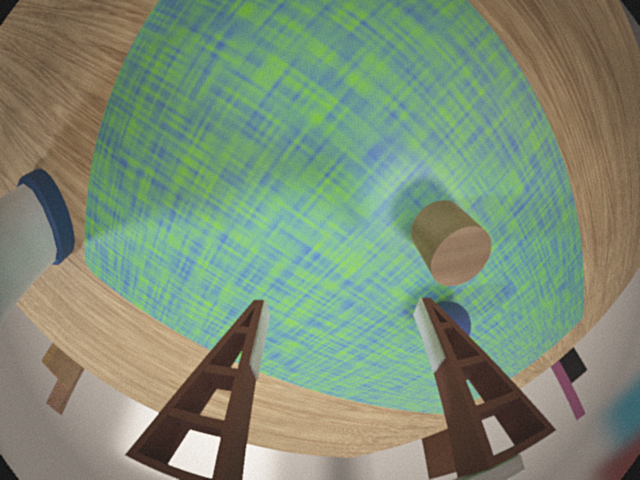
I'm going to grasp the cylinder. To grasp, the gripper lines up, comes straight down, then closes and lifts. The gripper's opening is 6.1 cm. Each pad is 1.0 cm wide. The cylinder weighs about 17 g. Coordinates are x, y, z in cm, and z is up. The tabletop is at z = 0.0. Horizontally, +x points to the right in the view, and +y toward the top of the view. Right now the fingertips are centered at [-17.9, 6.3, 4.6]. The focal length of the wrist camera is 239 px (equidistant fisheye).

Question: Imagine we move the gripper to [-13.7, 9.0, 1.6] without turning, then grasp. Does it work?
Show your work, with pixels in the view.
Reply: Open fingertips: [368, 214] and [480, 218]
Their height above the table: 1.6 cm
Way in: clear.
The fingers overlap it by 1.4 cm from their tips.
They only catch its edge, so the first finger pushes it aside.
Answer: No

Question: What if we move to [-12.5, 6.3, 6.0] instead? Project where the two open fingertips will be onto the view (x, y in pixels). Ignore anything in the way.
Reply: [407, 333] and [520, 315]
